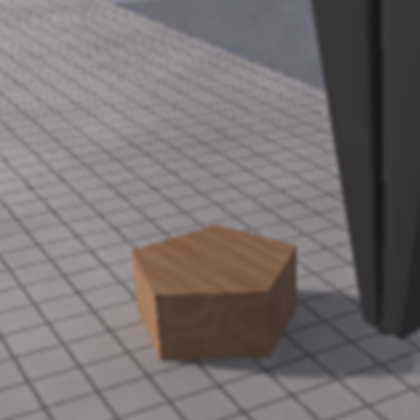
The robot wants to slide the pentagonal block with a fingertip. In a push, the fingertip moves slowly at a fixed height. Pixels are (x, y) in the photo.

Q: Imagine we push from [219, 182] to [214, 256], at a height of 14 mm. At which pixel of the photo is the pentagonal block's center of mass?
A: [215, 291]

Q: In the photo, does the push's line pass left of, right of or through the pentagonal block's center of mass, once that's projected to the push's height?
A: Through it

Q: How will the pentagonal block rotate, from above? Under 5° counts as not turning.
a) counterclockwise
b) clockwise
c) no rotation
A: c
